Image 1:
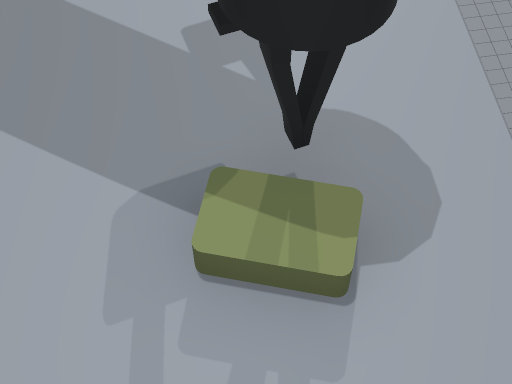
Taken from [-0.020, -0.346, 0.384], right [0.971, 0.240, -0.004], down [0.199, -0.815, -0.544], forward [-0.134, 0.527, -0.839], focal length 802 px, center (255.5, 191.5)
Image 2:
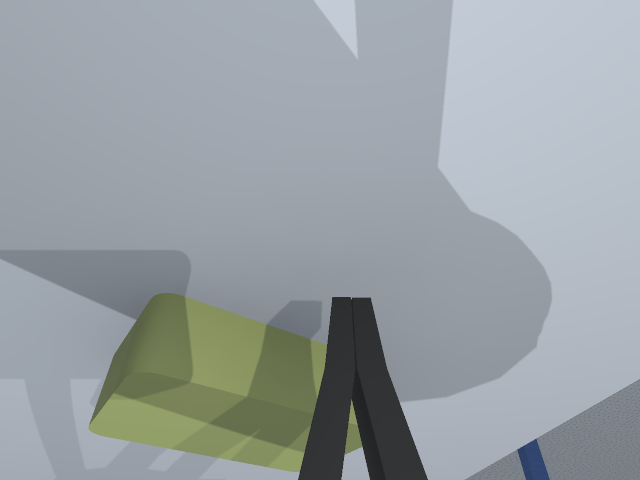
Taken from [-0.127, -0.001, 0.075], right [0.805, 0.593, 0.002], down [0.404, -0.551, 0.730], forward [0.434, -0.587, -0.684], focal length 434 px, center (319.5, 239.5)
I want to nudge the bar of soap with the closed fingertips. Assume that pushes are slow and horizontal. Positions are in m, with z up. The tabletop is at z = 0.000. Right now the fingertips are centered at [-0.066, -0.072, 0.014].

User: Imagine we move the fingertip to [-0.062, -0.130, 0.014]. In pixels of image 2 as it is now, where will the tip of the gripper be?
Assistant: [249, 396]

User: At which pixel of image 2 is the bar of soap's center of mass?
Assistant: [242, 396]

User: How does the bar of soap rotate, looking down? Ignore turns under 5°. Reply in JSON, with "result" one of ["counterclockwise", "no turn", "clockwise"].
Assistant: {"result": "no turn"}

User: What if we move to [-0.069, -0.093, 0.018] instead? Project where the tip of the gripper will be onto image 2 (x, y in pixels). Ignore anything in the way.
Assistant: [290, 357]

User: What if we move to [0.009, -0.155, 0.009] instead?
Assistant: [361, 443]
